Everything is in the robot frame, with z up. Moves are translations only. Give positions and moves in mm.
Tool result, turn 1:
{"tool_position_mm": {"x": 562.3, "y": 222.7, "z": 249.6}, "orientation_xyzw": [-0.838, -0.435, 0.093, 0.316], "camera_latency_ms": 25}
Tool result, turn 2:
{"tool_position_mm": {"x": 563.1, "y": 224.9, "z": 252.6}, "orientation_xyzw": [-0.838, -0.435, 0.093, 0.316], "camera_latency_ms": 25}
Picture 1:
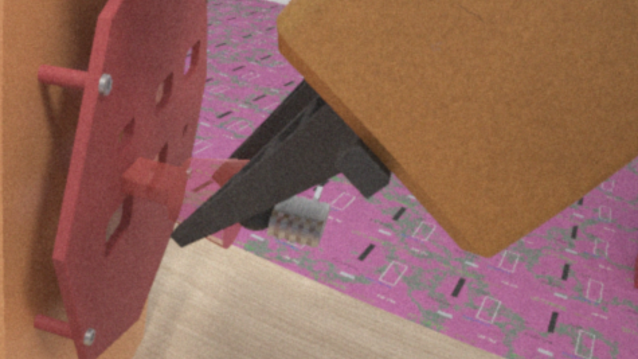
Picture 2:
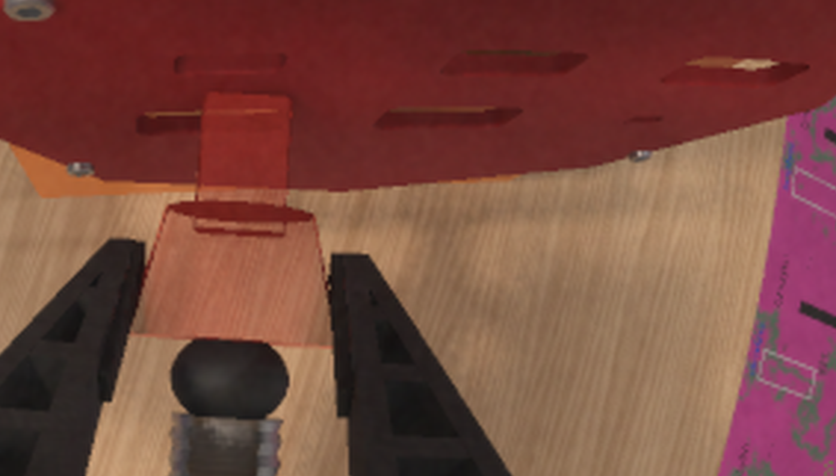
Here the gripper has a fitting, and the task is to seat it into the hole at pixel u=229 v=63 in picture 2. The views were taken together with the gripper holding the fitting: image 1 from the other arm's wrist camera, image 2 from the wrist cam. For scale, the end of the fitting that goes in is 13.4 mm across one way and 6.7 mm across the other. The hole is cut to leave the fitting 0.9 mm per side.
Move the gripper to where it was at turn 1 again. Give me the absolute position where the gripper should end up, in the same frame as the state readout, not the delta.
{"x": 562.3, "y": 222.7, "z": 249.6}
